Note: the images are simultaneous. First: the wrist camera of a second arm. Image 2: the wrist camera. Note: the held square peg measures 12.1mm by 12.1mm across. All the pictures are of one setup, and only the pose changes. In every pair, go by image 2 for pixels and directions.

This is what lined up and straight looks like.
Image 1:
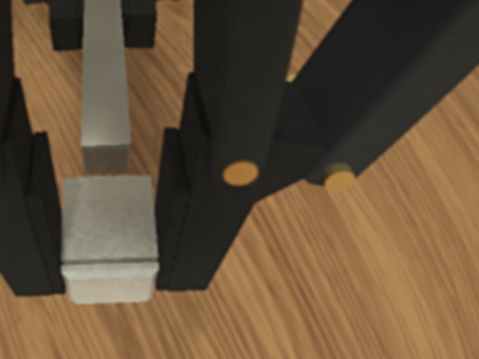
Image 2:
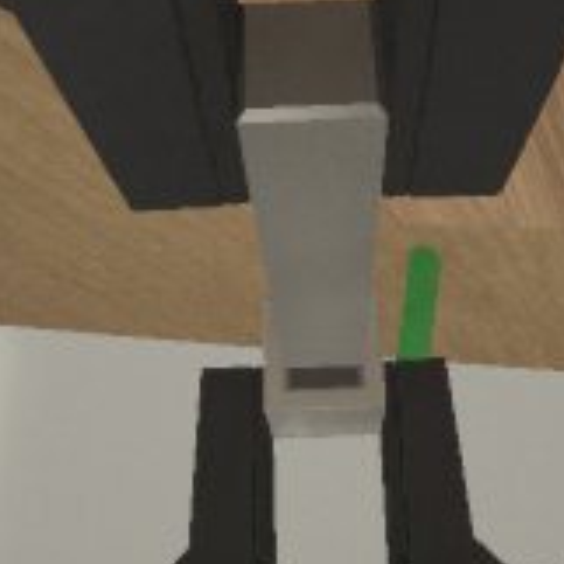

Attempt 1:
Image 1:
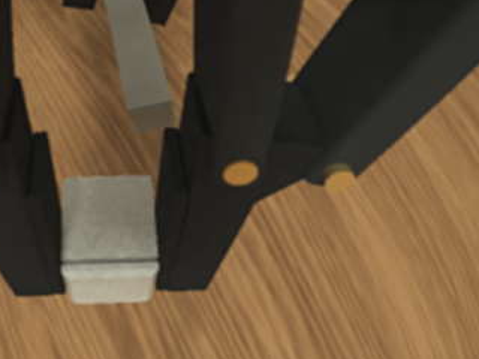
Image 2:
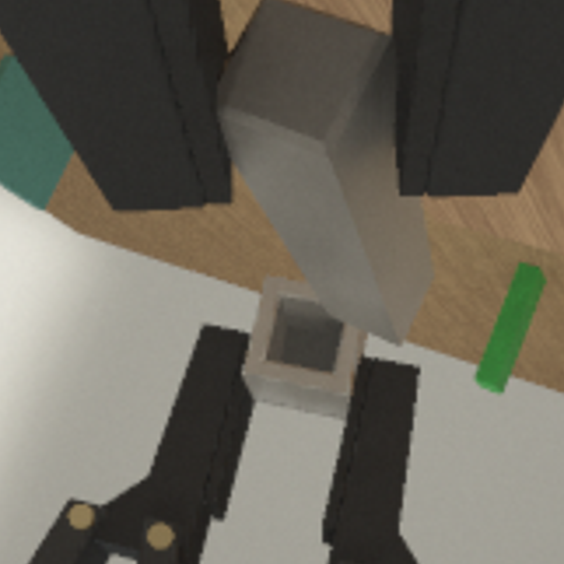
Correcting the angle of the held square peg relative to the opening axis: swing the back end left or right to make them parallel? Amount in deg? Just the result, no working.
Right, 7°
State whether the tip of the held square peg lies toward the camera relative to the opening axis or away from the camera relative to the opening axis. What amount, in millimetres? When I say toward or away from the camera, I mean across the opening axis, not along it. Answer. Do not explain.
Toward, 3.1 mm
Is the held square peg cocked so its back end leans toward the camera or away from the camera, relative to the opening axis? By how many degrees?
Toward, 4°
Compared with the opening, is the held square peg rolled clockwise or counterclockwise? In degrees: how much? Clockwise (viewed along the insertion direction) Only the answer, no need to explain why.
Clockwise, 14°
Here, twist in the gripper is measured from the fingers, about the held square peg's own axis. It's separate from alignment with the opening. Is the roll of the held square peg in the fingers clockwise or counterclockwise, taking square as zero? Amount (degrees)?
Clockwise, 29°
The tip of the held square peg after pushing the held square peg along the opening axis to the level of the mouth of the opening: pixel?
(379, 344)
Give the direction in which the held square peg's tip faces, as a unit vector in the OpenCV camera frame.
[0.18, 0.25, 0.95]

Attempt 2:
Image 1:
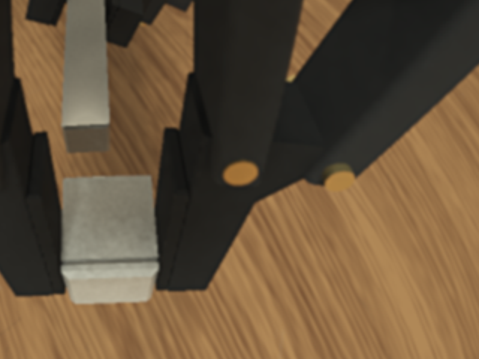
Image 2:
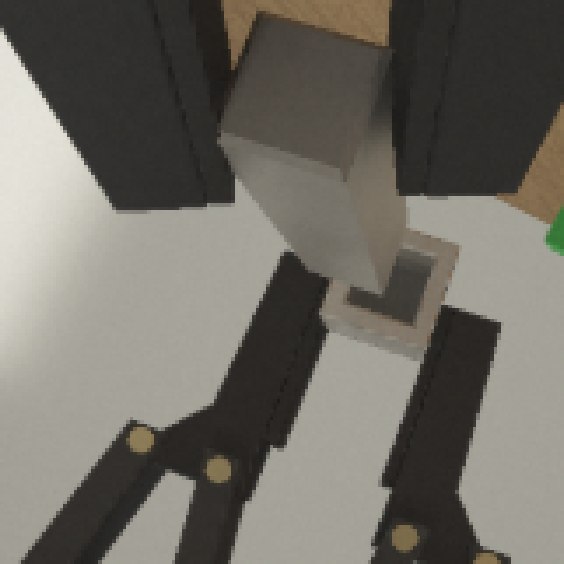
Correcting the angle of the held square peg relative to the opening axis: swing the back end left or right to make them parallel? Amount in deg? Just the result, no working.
Right, 1°
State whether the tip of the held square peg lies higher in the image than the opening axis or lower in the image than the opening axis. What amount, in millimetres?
Higher, 1.7 mm
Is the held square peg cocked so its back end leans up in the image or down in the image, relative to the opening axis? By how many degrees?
Down, 2°
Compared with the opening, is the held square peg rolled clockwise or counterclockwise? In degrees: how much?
0°
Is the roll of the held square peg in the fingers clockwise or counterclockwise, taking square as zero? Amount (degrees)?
Clockwise, 22°
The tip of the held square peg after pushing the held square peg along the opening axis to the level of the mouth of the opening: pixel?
(363, 270)
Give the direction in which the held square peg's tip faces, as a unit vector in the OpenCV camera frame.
[0.12, 0.12, 0.98]
